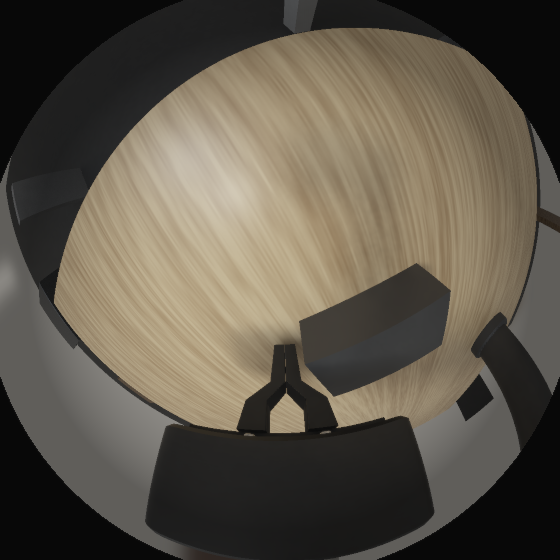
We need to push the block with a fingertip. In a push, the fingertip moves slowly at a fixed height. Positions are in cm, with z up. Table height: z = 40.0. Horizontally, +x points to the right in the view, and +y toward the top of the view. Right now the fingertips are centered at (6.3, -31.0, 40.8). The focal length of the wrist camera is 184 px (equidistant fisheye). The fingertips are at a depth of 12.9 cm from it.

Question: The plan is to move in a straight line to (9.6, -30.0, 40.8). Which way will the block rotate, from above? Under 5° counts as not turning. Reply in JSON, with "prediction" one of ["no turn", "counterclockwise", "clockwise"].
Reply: {"prediction": "no turn"}

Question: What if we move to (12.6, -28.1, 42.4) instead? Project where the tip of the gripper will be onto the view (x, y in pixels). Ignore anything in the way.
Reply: (384, 335)

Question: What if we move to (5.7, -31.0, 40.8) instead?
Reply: (276, 352)

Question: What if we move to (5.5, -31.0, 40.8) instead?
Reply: (273, 352)
